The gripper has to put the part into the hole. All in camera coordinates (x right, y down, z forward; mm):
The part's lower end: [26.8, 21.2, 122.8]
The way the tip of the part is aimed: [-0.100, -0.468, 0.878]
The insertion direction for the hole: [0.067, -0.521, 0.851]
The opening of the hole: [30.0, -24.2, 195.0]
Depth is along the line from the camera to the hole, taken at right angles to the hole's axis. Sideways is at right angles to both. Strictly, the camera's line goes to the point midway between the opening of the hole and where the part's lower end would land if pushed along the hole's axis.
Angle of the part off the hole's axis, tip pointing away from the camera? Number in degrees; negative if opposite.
1
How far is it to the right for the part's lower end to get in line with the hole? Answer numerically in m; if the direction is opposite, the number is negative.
-0.0021
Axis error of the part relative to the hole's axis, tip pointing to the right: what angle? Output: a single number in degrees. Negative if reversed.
-10
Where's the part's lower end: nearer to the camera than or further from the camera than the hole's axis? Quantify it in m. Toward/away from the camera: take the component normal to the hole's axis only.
0.0016 m further
